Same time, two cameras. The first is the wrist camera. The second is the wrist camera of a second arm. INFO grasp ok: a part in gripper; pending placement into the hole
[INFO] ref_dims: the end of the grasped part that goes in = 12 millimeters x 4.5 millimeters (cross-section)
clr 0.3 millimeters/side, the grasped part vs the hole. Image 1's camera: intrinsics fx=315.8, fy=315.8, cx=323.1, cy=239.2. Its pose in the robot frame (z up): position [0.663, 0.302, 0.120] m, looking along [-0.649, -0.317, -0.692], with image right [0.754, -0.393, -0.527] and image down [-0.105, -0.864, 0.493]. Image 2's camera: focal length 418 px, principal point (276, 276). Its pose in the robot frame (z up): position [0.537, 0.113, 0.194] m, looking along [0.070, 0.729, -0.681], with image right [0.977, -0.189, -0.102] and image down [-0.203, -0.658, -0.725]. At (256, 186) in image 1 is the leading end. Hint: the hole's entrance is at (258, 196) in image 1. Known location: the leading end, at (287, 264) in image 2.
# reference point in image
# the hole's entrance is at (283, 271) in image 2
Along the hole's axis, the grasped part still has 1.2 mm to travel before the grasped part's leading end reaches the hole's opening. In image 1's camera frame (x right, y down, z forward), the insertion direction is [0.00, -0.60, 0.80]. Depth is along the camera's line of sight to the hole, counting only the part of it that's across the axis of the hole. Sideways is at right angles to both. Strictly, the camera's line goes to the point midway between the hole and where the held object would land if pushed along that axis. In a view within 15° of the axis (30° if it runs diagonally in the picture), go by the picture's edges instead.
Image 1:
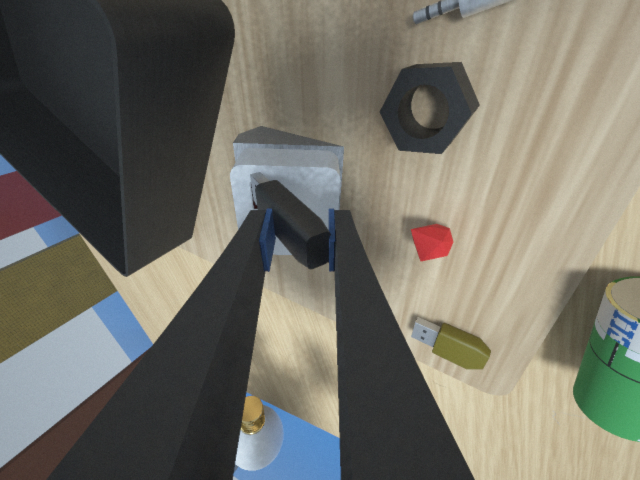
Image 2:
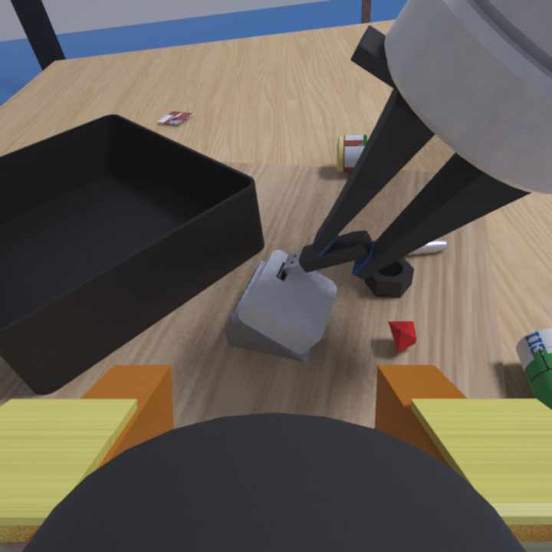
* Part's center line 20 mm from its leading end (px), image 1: (277, 207)
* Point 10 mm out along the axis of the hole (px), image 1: (254, 208)
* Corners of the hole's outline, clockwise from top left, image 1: (250, 182), (263, 182), (265, 209), (253, 208)
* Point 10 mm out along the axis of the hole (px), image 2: (291, 261)
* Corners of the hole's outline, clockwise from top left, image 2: (283, 262), (290, 266), (283, 281), (276, 276)
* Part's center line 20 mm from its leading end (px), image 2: (317, 256)
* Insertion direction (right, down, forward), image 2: [-0.41, 0.54, 0.74]
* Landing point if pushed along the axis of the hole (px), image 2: (286, 265)
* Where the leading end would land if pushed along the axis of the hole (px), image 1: (257, 185)
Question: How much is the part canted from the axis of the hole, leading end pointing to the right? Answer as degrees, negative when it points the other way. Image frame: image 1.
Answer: -28
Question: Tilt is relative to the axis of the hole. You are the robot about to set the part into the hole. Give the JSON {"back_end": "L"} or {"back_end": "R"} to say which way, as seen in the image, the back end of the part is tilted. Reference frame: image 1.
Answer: {"back_end": "R"}
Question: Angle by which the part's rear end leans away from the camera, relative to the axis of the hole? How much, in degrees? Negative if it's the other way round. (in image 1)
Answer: -14
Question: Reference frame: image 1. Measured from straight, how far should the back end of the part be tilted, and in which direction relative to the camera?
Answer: 14°, away from the camera
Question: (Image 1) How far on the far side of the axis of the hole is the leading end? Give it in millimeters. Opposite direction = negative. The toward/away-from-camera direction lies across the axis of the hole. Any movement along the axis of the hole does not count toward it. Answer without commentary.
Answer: -4.9
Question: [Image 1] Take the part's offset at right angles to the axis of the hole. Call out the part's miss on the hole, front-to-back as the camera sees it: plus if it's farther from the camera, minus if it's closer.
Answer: -4.9 mm
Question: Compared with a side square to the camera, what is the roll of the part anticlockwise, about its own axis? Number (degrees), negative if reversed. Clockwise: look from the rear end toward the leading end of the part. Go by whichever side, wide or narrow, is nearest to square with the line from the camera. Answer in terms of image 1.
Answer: -33
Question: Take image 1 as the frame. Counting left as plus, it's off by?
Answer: 1.8 mm
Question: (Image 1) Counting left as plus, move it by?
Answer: -1.8 mm
